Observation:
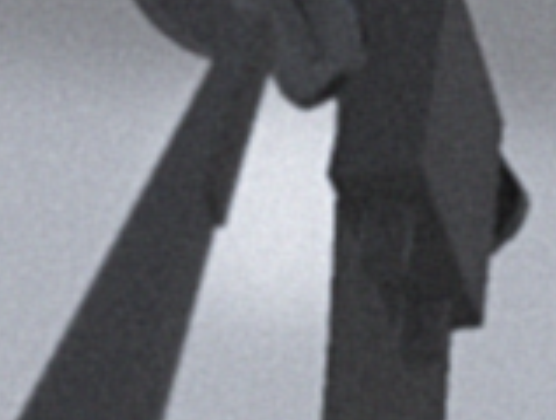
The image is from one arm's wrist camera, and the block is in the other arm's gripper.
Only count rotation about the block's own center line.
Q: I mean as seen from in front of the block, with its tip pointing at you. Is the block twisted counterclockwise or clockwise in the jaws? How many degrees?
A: clockwise, 23.7 degrees
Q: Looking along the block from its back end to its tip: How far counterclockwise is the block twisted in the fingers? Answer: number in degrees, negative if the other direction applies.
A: +23.7
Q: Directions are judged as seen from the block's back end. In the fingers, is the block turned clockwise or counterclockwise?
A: counterclockwise
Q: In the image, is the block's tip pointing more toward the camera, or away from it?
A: toward
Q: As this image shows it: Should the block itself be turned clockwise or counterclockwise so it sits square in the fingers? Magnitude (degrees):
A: counterclockwise, 23.7 degrees
